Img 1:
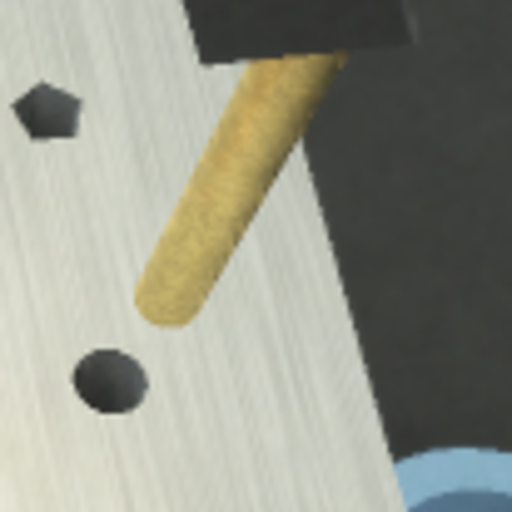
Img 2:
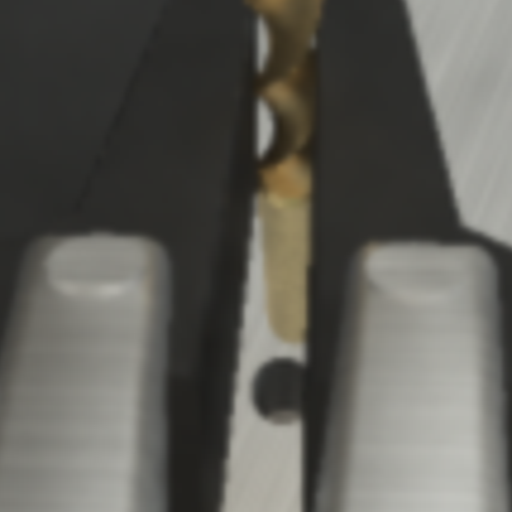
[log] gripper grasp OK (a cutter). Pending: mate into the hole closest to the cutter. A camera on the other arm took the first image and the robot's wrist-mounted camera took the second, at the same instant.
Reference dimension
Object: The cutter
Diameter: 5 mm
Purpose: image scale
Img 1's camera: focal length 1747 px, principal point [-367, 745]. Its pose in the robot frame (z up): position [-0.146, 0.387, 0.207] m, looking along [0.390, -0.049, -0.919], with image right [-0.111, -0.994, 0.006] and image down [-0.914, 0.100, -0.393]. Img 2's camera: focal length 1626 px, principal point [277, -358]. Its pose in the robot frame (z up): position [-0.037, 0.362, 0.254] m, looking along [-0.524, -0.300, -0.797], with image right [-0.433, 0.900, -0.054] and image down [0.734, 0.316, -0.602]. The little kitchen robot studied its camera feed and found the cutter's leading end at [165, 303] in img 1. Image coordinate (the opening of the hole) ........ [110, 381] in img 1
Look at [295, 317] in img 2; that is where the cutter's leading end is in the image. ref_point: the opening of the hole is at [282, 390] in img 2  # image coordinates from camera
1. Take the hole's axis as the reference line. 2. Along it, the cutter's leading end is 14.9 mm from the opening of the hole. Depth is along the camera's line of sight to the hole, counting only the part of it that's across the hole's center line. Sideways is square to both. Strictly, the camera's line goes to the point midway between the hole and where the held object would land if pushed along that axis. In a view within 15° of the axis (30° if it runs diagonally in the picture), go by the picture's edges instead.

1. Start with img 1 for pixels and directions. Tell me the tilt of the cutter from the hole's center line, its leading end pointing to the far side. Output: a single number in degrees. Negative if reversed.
0
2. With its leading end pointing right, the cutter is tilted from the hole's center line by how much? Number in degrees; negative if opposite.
0
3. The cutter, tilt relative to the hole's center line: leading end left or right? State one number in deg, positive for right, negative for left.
0
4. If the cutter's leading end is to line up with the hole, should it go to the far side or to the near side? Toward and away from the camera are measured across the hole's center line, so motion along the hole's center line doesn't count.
far side
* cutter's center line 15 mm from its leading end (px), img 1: [234, 174]
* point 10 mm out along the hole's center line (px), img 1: [145, 314]
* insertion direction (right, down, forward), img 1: [-0.01, 0.32, 0.95]
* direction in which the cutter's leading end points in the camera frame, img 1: [-0.01, 0.32, 0.95]
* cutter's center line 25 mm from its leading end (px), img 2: [290, 205]
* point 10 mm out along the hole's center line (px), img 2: [280, 356]
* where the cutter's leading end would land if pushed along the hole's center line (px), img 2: [297, 370]
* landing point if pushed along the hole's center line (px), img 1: [110, 405]
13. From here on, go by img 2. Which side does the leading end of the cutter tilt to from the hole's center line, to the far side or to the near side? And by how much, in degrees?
0°
